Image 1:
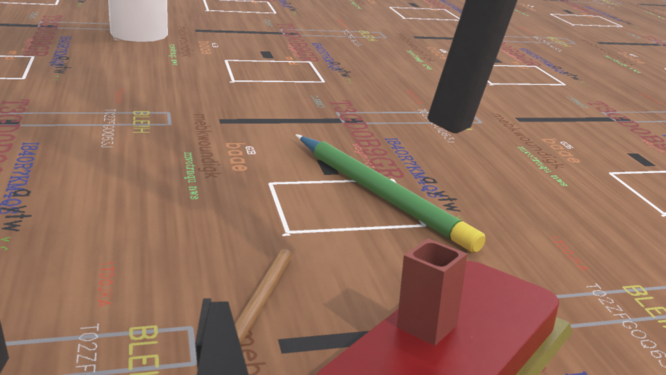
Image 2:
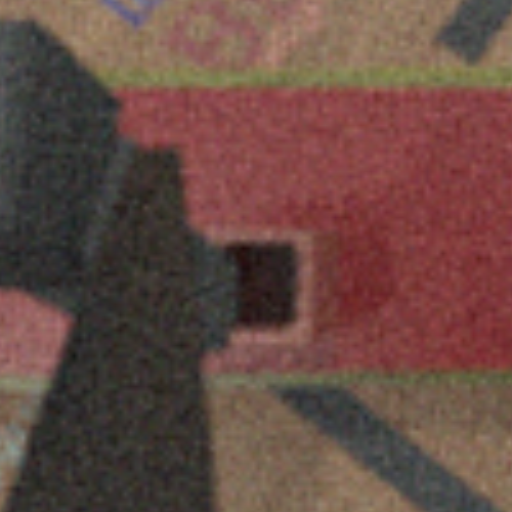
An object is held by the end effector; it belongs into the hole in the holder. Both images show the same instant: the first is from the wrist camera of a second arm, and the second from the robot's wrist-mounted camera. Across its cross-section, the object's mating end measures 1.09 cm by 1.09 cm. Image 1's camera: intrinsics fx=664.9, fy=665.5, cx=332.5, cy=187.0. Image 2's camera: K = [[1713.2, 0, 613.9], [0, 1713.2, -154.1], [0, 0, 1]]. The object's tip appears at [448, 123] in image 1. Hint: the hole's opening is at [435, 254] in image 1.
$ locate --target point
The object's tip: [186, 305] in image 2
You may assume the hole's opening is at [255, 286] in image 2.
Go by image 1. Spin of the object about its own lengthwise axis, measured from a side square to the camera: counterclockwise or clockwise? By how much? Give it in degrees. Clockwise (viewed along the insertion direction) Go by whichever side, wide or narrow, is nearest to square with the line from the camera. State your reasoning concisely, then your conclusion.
Across its tip, its midline runs from [434, 117] to [462, 130]
Square to the camera, that would run from [432, 118] to [464, 129]
So it's rolled about 22° clockwise
Answer: Clockwise, 22°
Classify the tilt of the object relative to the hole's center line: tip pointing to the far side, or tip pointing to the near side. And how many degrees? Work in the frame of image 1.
Far side, 3°
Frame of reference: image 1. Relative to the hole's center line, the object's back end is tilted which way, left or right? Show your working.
Tip at [448, 123]
30 mm back along its center line: [483, 24]
If it were straight, that would be at [460, 19]
The difference has a component of 22.6 px right
At about 3.75 px/mm, that's 22.6 / 3.75 = 6.0 mm
Its back end leans asin(6.0 / 30) = 12° that way, so its tip points left
Answer: Right
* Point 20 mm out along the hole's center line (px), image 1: [442, 197]
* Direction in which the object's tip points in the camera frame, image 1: [-0.23, 0.84, 0.48]
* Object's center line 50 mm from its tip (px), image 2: [31, 202]
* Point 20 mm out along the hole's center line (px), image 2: [226, 290]
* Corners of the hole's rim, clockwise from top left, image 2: [212, 240], [302, 239], [299, 332], [208, 333]
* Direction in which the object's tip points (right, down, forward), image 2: [0.03, 0.41, 0.91]
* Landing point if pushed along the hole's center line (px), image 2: [256, 292]
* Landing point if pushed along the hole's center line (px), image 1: [433, 253]
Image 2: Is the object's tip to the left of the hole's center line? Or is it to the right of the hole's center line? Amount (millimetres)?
Right, 0.2 mm
